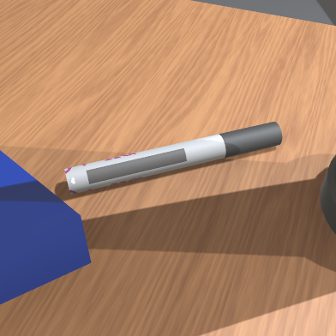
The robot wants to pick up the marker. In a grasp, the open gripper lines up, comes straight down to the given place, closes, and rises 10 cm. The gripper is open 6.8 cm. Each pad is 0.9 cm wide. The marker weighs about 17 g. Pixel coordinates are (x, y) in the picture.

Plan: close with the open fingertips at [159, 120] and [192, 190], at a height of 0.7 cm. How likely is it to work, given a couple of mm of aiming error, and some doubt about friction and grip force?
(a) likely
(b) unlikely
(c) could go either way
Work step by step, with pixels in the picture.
Way in: clear.
The fingers overlap it by 0.9 cm from their tips.
Width at the pads: 1.5 cm
Once gripped, the pads press on it head-on.
Weight: about 17 g
Center of mass: [177, 156], 0.1 cm horizontally from the middle of where it's gripped
The pads can hold that.
Answer: a
